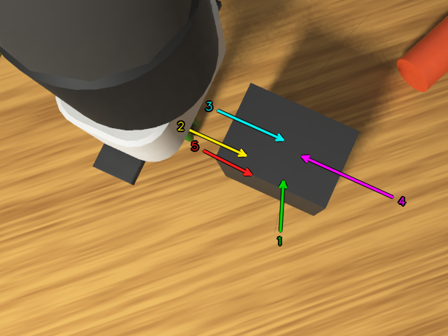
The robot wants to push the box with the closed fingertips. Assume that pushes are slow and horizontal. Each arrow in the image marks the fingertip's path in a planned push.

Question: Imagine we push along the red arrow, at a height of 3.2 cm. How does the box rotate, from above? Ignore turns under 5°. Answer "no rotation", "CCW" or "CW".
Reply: CCW
